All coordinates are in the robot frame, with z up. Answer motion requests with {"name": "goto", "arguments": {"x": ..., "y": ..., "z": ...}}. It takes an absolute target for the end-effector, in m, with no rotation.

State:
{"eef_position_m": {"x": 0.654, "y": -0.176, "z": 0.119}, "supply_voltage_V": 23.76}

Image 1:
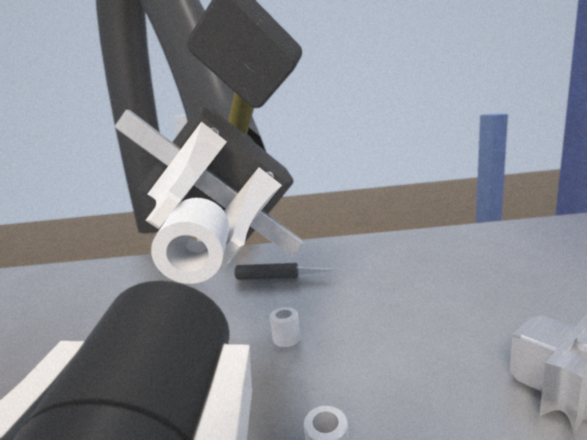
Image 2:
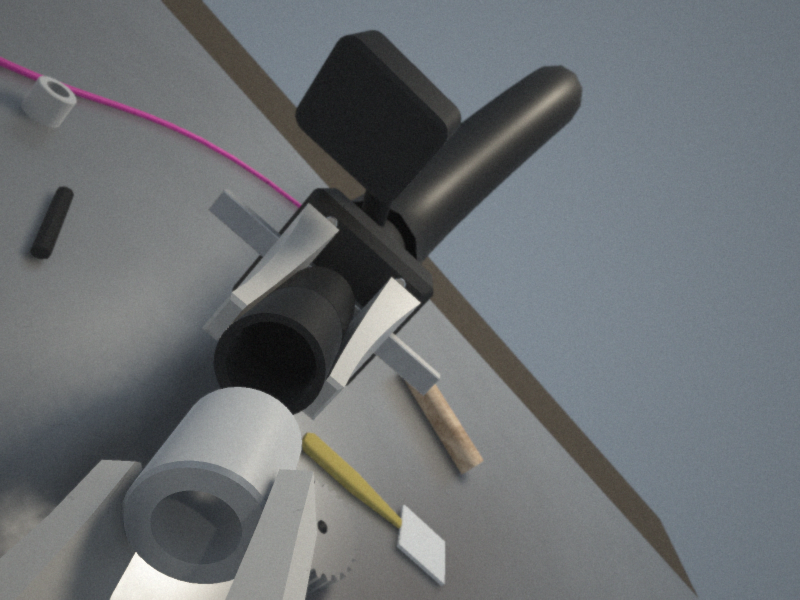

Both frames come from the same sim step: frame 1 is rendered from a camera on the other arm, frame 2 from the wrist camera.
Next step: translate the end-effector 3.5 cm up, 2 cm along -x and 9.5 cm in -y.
{"name": "goto", "arguments": {"x": 0.634, "y": -0.271, "z": 0.154}}

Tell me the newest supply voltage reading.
23.76 V
